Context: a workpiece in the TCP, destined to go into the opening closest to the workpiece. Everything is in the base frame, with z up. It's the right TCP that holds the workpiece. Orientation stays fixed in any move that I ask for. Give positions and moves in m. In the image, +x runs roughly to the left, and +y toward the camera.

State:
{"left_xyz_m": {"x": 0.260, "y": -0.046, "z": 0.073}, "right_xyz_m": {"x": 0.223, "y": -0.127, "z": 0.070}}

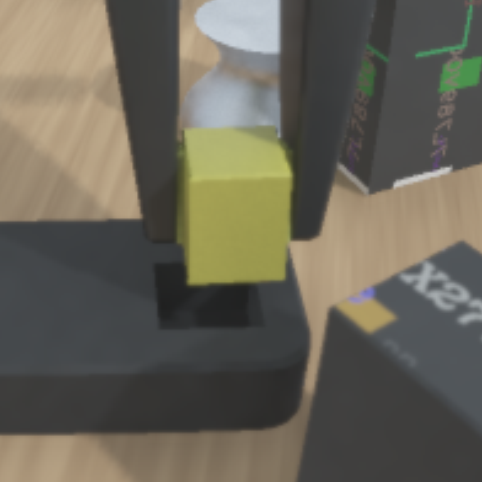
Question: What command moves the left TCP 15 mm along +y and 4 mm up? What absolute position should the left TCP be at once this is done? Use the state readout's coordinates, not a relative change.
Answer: {"x": 0.260, "y": -0.031, "z": 0.077}

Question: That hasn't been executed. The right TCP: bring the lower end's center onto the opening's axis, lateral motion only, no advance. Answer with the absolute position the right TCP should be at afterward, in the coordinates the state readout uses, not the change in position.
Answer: {"x": 0.227, "y": -0.125, "z": 0.070}
